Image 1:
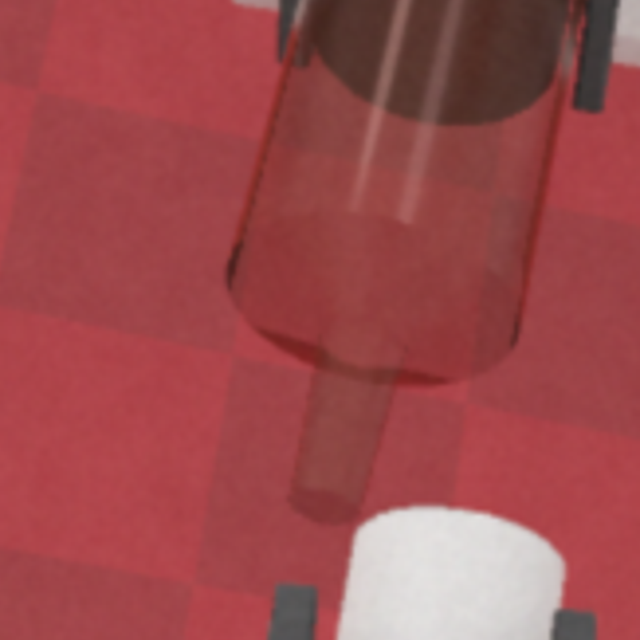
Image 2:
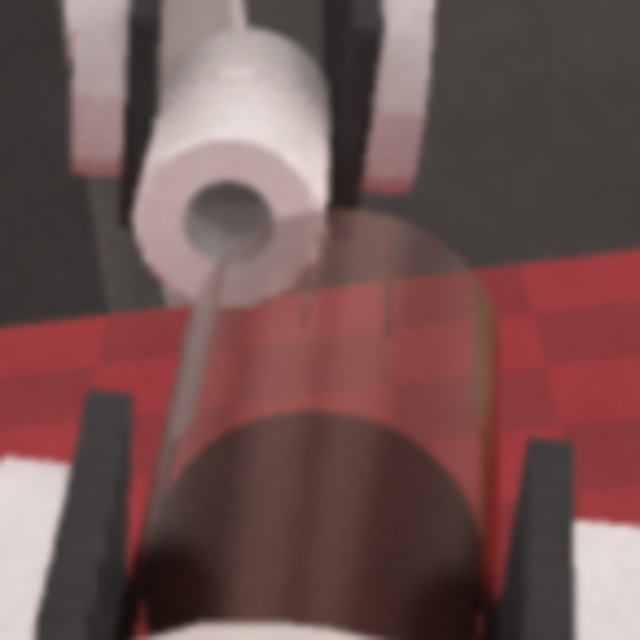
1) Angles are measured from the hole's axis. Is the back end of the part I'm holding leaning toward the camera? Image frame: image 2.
No.
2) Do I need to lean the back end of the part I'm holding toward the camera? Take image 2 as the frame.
Yes.
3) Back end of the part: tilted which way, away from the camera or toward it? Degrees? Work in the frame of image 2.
Away from the camera, 6°
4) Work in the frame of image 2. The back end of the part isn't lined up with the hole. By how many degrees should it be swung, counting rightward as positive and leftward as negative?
+2°
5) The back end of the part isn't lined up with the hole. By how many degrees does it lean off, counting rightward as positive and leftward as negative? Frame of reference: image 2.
-2°
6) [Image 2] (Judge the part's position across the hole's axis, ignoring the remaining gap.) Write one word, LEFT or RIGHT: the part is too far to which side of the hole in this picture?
RIGHT
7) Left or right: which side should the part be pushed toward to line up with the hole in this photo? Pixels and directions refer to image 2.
left
